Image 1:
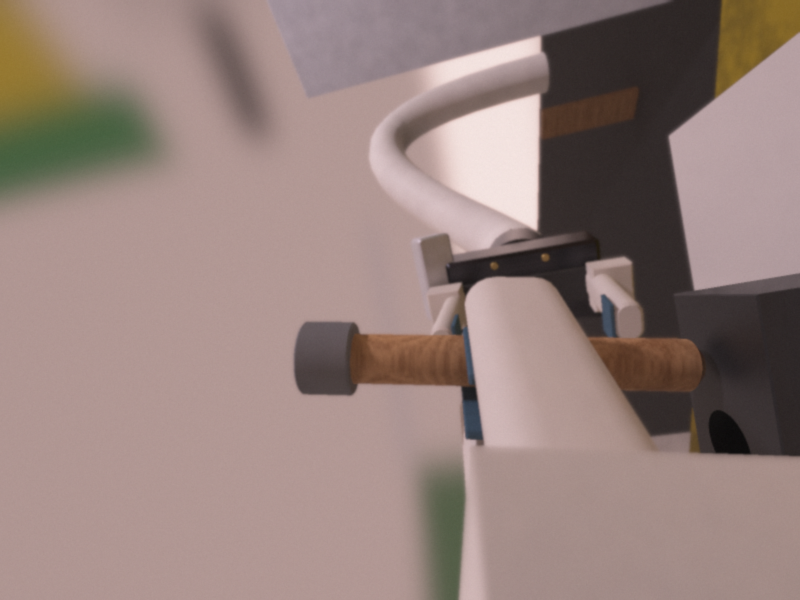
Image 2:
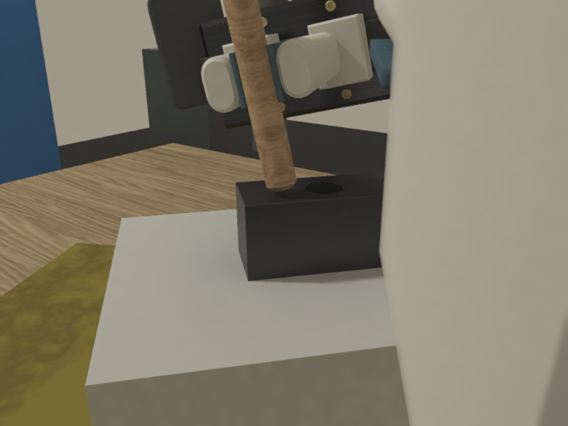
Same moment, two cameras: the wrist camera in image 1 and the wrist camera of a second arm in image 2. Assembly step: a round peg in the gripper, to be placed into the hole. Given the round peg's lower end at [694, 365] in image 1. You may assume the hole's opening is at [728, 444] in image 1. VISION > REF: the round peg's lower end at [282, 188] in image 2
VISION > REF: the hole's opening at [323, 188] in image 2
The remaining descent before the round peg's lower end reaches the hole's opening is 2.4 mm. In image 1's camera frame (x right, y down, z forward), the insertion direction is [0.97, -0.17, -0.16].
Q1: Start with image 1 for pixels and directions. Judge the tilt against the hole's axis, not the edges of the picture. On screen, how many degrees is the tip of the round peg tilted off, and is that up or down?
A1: 8.5°, down
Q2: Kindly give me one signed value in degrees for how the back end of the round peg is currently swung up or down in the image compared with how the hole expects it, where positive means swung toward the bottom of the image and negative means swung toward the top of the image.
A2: -8.5°
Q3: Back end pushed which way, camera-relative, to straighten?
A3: Away from the camera.
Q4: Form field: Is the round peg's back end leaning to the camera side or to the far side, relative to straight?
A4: The back end leans 8.3° to the camera side.
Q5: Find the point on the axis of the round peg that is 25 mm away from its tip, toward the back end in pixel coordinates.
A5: [580, 362]
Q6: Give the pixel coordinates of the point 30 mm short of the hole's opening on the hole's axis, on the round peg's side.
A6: [583, 460]
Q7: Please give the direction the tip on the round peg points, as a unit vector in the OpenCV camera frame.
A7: [1.00, 0.01, -0.06]
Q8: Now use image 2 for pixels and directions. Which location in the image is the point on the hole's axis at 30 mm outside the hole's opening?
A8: [324, 110]
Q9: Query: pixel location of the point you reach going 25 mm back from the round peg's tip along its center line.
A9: [268, 123]
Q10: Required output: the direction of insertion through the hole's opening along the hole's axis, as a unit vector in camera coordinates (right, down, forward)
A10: [0.01, 0.94, 0.34]
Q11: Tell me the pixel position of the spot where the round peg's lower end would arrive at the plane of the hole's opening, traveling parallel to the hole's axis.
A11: [282, 194]
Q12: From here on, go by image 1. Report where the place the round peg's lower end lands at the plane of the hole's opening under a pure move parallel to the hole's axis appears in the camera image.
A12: [706, 363]
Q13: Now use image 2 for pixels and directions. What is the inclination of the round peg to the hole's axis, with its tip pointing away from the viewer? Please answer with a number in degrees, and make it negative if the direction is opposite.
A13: -2.5
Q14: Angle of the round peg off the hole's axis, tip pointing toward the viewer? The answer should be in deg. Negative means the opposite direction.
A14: 2.5
